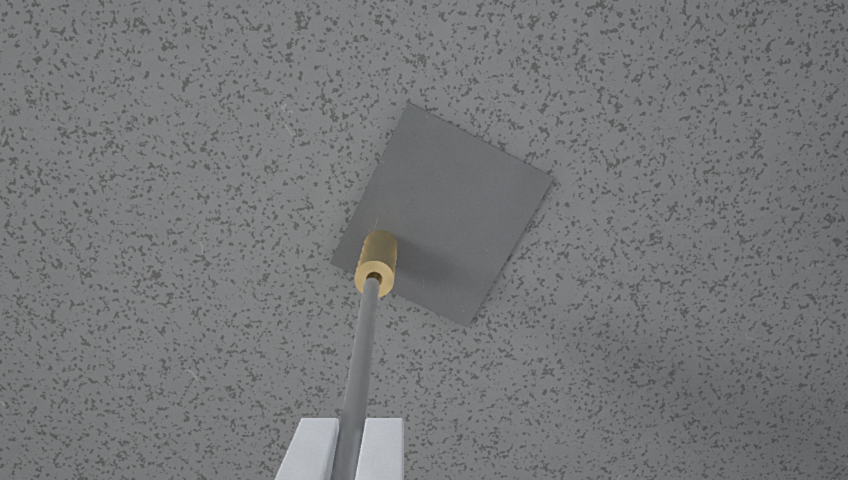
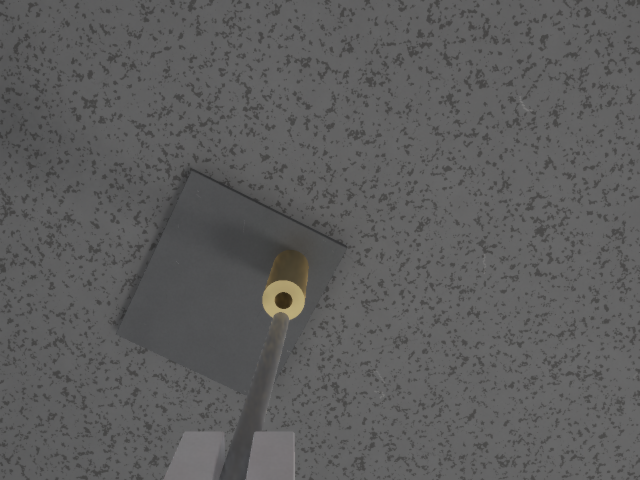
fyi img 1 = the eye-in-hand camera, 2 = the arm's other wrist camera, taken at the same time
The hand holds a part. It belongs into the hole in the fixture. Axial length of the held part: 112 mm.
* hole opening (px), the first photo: (374, 279)
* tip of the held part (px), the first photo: (371, 285)
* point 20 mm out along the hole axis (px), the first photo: (370, 298)
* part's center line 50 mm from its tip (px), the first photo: (362, 350)
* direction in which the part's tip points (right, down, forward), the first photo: [-0.03, -0.32, 0.95]
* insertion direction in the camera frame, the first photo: [-0.02, -0.29, 0.96]
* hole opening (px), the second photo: (283, 300)
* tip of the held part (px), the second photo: (280, 320)
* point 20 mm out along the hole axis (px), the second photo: (279, 319)
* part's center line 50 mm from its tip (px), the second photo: (263, 379)
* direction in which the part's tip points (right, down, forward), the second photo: [0.03, -0.21, 0.98]
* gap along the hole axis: 13 mm
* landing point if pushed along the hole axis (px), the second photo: (283, 307)
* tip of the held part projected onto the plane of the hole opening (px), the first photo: (374, 273)
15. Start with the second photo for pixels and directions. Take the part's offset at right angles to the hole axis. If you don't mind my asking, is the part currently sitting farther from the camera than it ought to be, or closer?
farther
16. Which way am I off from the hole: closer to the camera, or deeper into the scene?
Deeper into the scene.
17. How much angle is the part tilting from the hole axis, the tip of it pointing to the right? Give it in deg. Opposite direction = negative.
1
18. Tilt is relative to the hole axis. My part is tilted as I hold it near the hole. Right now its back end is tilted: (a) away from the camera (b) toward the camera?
b
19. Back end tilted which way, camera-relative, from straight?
Toward the camera.
